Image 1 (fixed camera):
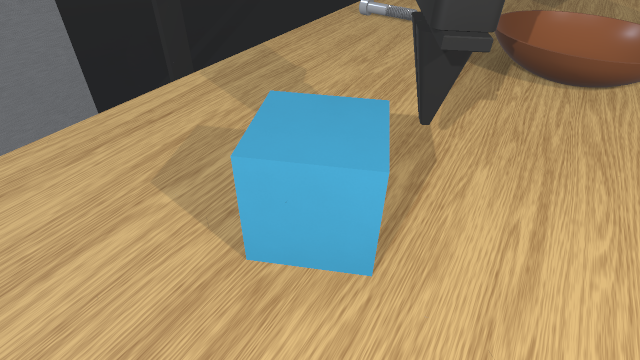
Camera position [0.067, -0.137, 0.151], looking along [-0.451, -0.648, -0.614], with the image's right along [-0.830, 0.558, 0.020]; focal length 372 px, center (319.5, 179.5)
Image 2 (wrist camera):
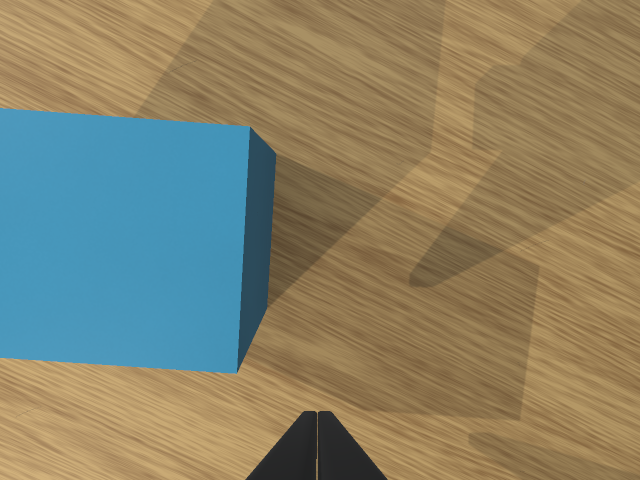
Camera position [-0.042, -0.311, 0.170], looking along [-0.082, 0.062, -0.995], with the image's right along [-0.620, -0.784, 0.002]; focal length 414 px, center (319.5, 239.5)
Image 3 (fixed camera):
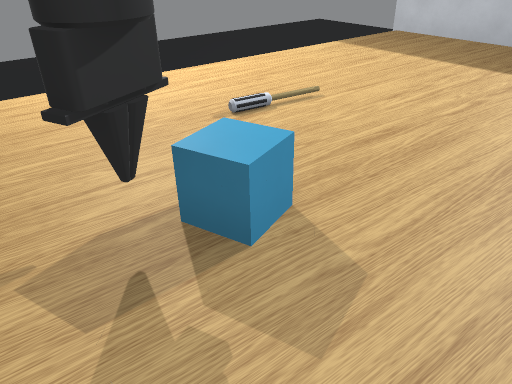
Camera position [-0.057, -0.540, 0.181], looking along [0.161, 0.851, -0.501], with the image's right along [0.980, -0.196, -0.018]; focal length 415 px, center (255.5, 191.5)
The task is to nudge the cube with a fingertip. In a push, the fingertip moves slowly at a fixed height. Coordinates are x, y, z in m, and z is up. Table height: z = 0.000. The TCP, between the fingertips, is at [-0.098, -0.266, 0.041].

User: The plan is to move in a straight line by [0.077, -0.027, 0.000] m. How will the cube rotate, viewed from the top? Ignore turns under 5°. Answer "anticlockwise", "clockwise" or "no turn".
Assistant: anticlockwise
